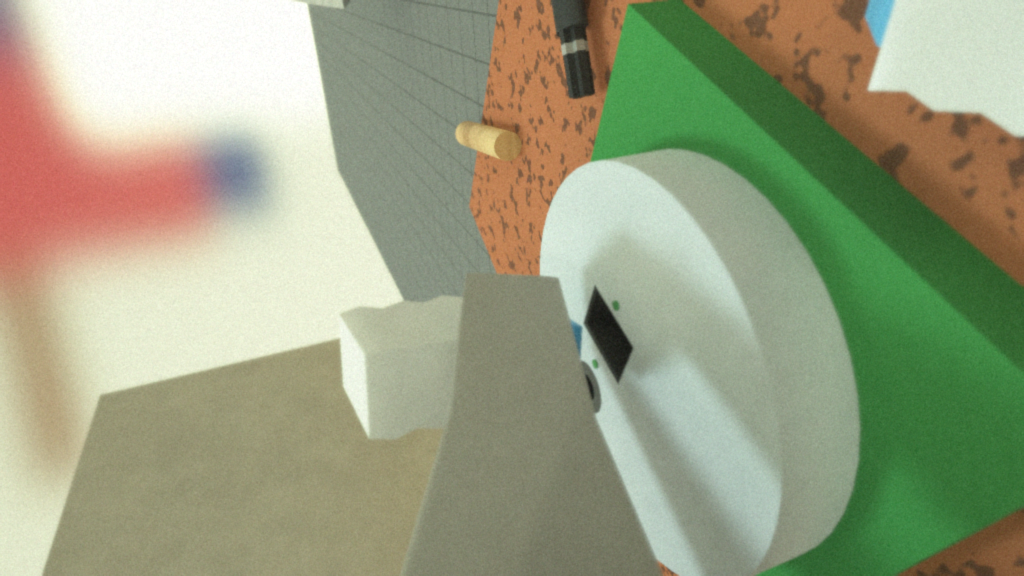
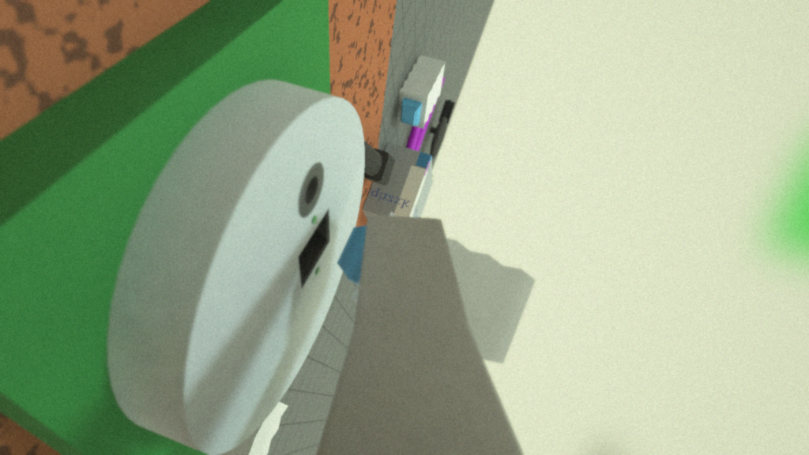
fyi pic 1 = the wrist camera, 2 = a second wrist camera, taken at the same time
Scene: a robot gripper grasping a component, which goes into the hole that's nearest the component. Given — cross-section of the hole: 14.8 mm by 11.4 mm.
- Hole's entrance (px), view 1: (606, 334)
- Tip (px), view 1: (569, 334)
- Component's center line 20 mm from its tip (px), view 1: (475, 351)
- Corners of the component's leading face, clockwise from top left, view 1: (558, 311), (582, 326), (580, 359), (556, 342)
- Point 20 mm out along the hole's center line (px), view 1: (511, 360)
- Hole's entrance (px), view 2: (315, 248)
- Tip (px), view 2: (346, 246)
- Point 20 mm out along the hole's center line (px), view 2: (395, 275)
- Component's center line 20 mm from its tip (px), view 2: (424, 281)
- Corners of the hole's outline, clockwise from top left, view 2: (328, 210), (329, 241), (302, 286), (299, 256)
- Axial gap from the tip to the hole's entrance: 0.007 m
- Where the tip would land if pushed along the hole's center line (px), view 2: (320, 238)
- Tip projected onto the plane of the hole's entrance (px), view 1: (599, 326)

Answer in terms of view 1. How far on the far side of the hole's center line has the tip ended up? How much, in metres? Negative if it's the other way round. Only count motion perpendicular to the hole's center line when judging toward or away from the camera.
0.002

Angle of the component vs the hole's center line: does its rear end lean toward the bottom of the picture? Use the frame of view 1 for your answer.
No

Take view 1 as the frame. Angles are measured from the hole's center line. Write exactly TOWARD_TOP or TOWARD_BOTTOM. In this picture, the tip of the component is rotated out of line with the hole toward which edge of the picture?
TOWARD_BOTTOM

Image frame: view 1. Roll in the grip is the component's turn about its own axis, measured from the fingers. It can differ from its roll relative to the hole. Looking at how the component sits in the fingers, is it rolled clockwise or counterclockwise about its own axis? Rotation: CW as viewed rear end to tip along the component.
Counterclockwise

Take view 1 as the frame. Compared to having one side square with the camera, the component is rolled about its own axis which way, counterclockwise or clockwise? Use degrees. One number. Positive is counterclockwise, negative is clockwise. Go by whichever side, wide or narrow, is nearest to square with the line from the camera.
-25

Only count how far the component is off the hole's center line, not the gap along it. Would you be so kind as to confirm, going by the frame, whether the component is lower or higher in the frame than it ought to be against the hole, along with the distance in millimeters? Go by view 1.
Higher, 2 mm

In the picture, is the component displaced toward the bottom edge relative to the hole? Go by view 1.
No

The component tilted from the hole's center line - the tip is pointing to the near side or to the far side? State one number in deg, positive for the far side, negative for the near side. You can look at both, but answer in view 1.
8

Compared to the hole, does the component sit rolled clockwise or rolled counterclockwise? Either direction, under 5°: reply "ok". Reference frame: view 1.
Counterclockwise

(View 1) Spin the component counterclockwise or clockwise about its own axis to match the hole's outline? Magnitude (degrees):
30° clockwise
